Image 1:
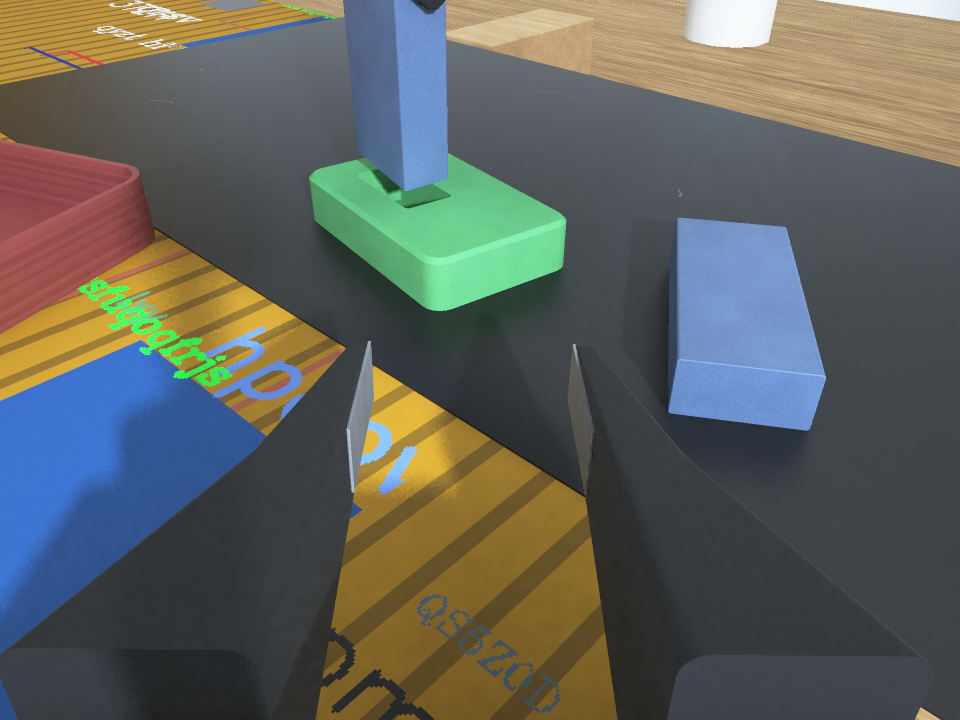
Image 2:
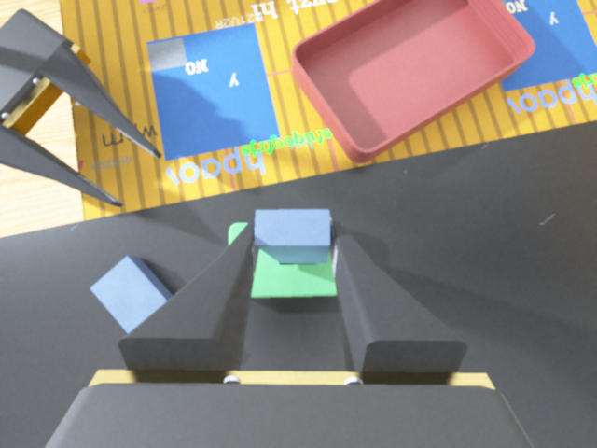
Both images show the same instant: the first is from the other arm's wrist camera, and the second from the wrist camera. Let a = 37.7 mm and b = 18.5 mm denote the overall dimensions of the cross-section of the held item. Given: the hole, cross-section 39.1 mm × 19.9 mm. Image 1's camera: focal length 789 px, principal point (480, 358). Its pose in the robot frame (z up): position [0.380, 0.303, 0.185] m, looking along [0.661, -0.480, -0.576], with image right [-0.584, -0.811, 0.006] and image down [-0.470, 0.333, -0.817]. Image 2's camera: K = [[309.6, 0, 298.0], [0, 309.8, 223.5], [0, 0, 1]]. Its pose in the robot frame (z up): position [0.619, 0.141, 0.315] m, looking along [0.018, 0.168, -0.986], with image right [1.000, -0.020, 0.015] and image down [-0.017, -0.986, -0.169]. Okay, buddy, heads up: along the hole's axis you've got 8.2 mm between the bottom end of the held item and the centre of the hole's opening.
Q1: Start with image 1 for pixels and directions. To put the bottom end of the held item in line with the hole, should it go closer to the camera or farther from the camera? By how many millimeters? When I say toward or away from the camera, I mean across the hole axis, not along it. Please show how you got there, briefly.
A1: Leading end at (401, 164), hole at (402, 185)
Gap along the axis ≈ 8.2 mm
Pushed straight in, it lands at (402, 185)
Its miss has a component of 0.1 px farther from the camera
Scale that way ≈ 1.04 px/mm
Offset = 0.1 / 1.04 = 0.1 mm
So: closer, 0.1 mm
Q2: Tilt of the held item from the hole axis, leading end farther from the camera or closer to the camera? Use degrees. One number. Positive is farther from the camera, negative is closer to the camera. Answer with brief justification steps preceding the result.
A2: If it were straight, the held item would be seen about 69° from end-on
It's seen about 63° from end-on
Its back end leans 69 - 63 = 6° closer to the camera, so its leading end points farther from the camera
So: 6
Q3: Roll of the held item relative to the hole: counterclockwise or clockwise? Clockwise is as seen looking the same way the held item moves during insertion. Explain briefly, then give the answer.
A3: Across its leading end, its midline runs from (379, 170) to (422, 158)
Matched to the hole, that would run from (380, 170) to (422, 157)
So it's rolled about 2° clockwise
So: clockwise
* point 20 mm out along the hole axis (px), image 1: (399, 133)
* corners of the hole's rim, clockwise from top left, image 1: (354, 174), (398, 163), (452, 196), (406, 209)
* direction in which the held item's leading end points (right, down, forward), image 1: [-0.01, 0.75, 0.66]
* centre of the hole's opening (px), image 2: (302, 252)
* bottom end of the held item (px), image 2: (303, 251)
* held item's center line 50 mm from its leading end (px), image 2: (298, 240)
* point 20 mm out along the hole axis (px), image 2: (303, 250)
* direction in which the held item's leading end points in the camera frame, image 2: [0.08, 0.22, 0.97]
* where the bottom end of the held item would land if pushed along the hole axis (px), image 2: (302, 252)
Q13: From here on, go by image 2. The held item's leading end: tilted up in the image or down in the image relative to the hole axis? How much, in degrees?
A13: down, 3°
